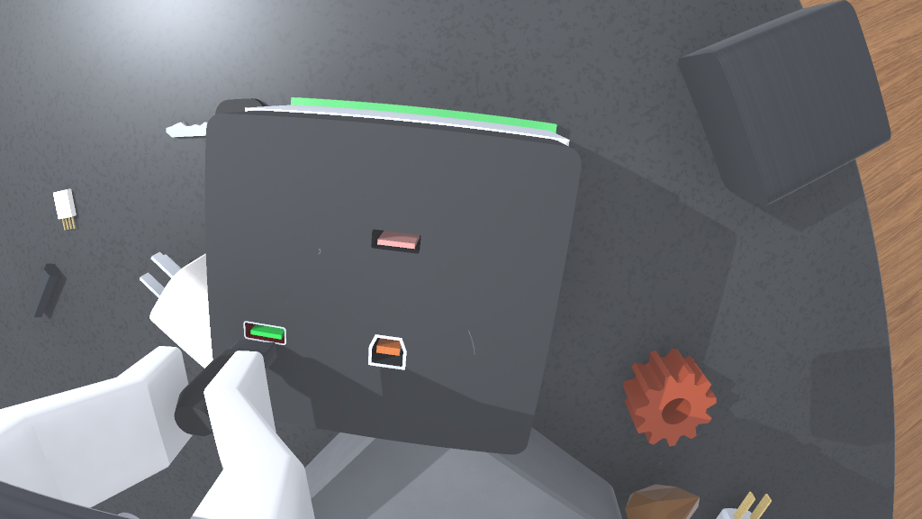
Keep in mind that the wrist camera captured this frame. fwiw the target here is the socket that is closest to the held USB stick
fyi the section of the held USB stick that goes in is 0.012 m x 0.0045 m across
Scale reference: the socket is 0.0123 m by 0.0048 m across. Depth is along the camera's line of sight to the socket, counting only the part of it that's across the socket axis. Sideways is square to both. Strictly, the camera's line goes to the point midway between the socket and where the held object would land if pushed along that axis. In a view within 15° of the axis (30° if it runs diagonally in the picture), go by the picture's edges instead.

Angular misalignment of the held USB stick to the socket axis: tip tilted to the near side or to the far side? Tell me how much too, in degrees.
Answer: Far side, 2°
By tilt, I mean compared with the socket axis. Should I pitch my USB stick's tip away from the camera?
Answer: No.
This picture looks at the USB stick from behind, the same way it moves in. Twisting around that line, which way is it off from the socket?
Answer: Counterclockwise.
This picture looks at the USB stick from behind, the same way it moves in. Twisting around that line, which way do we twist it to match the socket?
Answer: Clockwise.
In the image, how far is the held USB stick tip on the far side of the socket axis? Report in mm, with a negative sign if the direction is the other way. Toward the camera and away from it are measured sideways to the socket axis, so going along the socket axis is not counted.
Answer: 5
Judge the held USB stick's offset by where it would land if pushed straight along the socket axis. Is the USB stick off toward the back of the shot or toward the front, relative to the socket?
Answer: Toward the back
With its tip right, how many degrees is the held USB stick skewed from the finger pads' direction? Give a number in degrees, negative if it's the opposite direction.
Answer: 2
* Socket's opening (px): [264, 333]
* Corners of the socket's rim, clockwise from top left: [244, 322], [284, 328], [284, 343], [245, 337]
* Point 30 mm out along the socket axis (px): [219, 385]
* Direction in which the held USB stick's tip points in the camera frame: [0.03, -0.26, 0.97]
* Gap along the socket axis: 1 mm
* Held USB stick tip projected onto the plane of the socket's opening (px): [258, 346]
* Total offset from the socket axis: 5 mm
